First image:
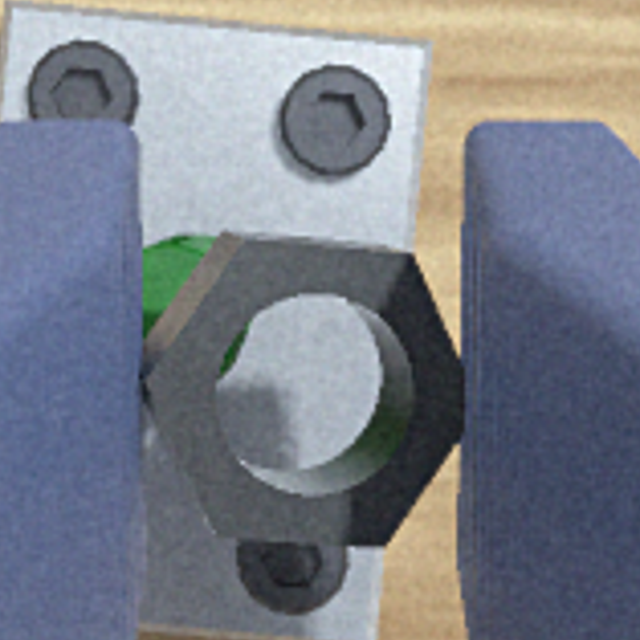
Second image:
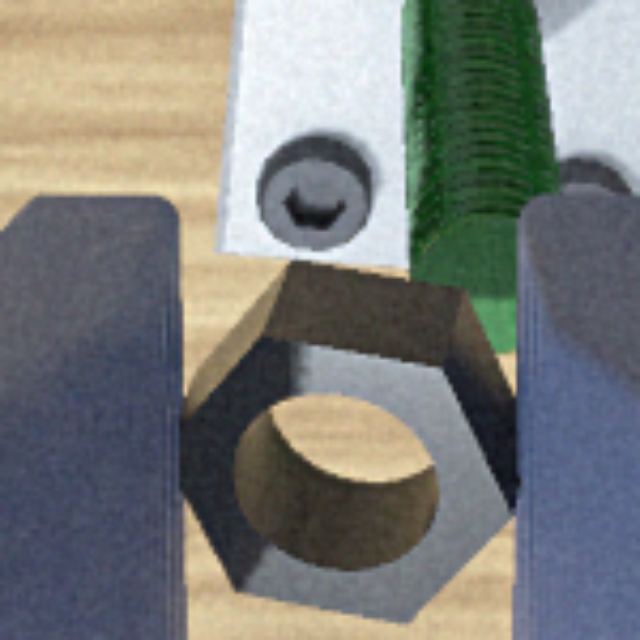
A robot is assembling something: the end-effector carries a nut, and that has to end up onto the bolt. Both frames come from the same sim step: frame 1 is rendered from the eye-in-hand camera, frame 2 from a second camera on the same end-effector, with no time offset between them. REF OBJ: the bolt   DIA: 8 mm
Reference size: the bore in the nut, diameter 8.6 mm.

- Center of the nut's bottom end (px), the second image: (364, 397)
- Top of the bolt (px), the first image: (167, 321)
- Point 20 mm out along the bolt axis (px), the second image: (513, 551)
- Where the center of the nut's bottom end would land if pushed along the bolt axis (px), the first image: (289, 359)
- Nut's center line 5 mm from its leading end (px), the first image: (307, 389)
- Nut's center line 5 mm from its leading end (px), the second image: (343, 460)
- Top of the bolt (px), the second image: (491, 290)
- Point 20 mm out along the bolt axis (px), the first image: (143, 346)

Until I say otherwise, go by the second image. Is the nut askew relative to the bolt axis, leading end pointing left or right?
Right

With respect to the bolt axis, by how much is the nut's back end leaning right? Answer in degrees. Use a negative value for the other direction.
-10
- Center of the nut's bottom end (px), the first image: (287, 376)
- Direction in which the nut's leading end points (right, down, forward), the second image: [0.18, -0.45, 0.88]

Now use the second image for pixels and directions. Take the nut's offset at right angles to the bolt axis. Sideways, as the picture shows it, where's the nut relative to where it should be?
Too far left

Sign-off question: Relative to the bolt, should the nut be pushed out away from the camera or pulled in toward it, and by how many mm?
Out away from the camera, 2.2 mm

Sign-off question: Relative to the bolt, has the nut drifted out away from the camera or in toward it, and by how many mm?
In toward the camera, 2.2 mm
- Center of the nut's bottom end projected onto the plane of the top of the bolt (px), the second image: (363, 255)
